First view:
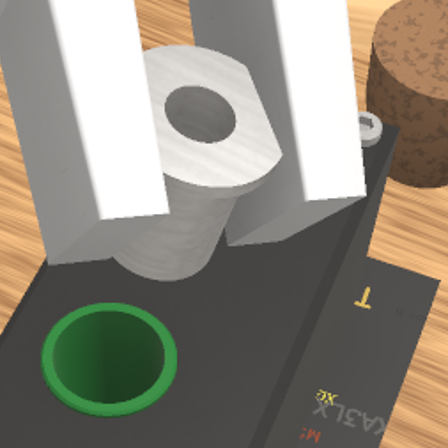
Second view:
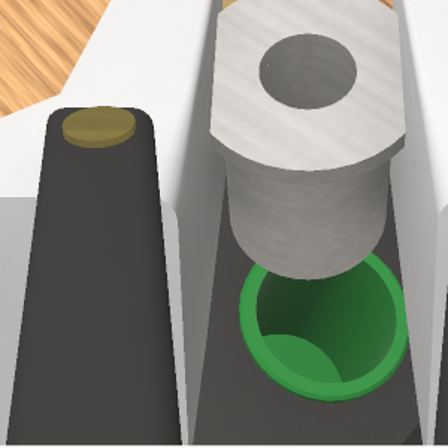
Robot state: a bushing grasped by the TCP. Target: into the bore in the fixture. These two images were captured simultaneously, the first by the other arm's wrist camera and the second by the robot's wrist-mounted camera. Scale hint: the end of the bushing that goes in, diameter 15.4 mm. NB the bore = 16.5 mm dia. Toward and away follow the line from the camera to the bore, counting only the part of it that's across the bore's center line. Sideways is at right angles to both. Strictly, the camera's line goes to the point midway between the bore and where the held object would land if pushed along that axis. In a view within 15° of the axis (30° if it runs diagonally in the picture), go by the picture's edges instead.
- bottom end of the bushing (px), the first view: (157, 231)
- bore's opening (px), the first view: (108, 356)
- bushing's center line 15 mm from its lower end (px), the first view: (186, 153)
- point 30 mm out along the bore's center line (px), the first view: (102, 217)
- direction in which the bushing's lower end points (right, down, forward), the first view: [-0.25, 0.43, 0.87]
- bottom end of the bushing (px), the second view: (307, 210)
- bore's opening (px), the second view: (326, 312)
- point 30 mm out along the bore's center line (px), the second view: (391, 190)
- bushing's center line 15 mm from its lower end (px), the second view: (307, 117)
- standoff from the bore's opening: 24.8 mm
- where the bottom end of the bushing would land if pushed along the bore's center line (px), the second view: (265, 309)
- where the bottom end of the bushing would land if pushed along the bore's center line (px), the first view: (155, 342)
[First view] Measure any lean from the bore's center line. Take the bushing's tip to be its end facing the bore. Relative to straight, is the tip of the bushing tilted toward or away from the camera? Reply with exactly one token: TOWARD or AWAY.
AWAY
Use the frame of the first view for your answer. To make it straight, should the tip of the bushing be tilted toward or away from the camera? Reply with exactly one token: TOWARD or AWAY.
TOWARD
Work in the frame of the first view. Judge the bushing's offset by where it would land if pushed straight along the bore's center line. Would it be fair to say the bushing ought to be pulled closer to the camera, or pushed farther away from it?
pulled
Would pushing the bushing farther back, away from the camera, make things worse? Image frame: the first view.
Yes
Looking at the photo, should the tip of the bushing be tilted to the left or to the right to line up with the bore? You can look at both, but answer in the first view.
To the right.
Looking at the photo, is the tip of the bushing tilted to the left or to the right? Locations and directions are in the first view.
To the left.
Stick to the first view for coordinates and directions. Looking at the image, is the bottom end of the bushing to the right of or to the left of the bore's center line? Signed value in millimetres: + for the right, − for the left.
+6.8
